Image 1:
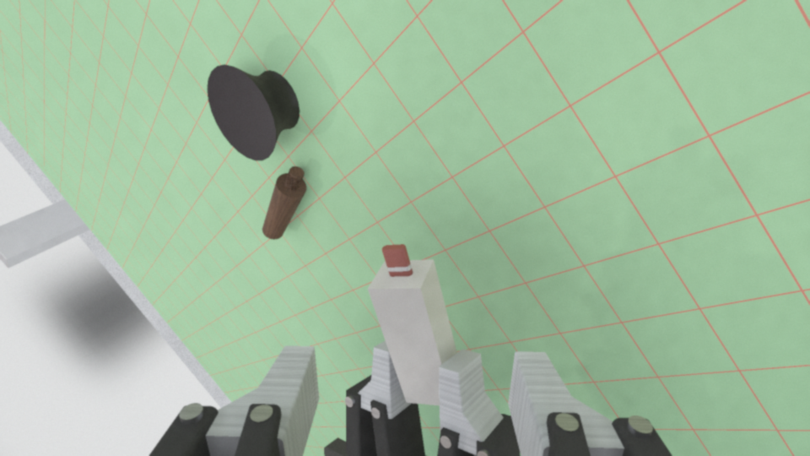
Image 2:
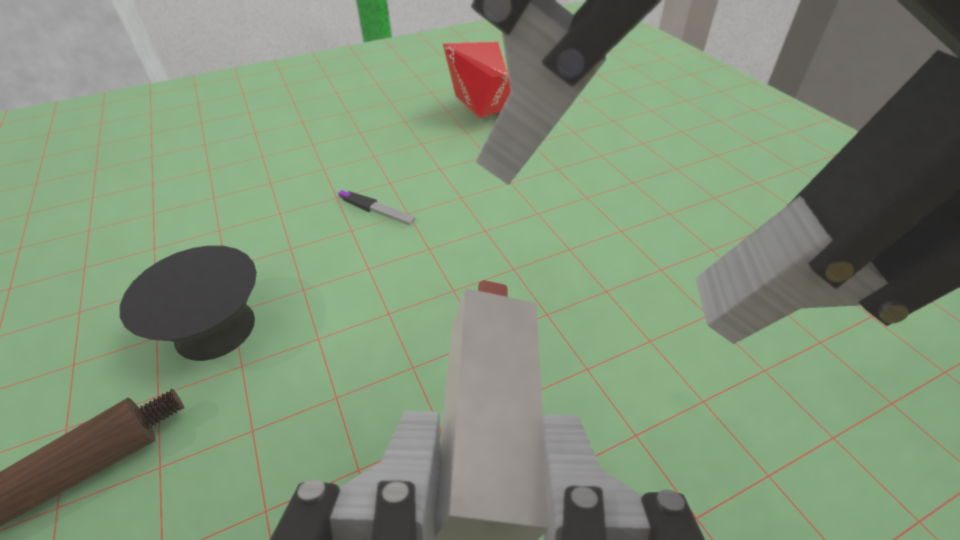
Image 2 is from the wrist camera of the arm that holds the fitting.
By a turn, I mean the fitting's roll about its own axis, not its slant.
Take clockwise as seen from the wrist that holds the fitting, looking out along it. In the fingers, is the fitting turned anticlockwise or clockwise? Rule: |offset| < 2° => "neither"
Clockwise
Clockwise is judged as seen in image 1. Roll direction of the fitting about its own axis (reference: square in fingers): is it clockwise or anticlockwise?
Anticlockwise
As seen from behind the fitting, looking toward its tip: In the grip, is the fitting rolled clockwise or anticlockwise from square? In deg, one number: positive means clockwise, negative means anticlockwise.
+15
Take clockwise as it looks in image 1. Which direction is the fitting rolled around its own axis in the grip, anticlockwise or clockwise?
Anticlockwise
